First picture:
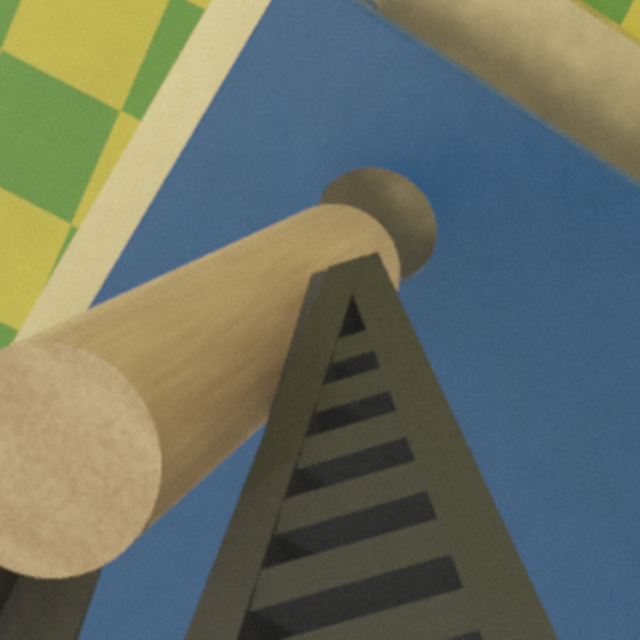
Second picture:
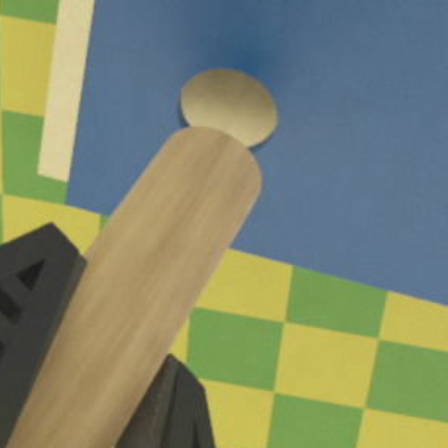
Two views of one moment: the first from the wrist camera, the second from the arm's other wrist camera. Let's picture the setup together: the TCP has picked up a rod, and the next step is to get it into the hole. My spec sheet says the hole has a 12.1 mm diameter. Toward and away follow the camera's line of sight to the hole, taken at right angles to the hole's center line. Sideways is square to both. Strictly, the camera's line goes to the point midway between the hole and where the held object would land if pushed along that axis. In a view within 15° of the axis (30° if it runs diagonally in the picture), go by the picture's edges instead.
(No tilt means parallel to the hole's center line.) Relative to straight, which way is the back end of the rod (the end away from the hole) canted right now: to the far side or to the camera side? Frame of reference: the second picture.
Far side
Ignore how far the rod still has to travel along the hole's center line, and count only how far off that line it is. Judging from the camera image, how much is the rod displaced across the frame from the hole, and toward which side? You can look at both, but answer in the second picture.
0.7 mm toward the right
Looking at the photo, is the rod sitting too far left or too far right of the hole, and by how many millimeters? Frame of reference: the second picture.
Too far right, 0.7 mm
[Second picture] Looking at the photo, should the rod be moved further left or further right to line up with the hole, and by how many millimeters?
Further left, 0.7 mm
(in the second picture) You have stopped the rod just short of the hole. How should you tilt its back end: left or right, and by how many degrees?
Right, 7.9°
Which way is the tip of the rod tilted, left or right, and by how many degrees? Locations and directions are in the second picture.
Right, 7.9 degrees
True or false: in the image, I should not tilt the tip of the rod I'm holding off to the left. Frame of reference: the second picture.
False
